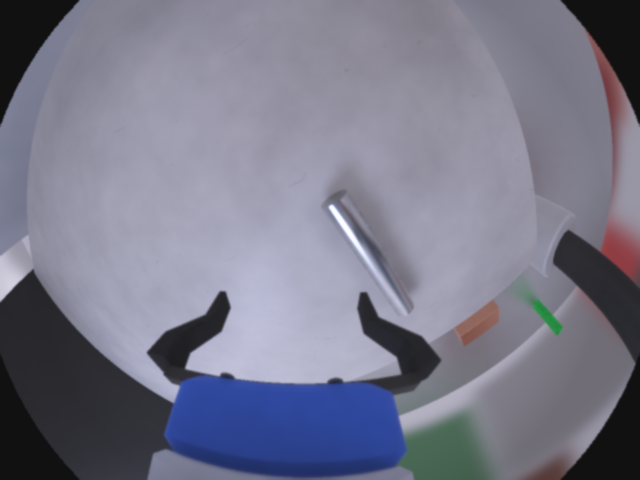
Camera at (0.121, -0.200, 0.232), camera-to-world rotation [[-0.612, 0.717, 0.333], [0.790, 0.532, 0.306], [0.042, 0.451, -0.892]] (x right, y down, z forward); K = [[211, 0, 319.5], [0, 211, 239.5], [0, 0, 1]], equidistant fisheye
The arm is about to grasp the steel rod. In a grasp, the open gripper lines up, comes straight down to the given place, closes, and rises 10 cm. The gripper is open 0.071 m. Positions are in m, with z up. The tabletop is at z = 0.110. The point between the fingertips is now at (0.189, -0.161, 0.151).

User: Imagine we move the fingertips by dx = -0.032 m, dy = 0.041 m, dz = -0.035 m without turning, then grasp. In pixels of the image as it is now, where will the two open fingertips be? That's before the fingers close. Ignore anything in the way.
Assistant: (320, 263) and (417, 261)

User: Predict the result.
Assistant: It's held firmly, and lifts cleanly.

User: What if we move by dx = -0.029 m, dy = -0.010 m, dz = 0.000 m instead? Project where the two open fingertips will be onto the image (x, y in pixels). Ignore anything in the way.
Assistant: (233, 254) and (384, 253)

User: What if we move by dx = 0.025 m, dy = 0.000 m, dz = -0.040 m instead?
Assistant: (231, 283) and (324, 284)

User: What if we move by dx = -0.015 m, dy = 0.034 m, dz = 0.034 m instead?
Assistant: (289, 367) and (436, 351)
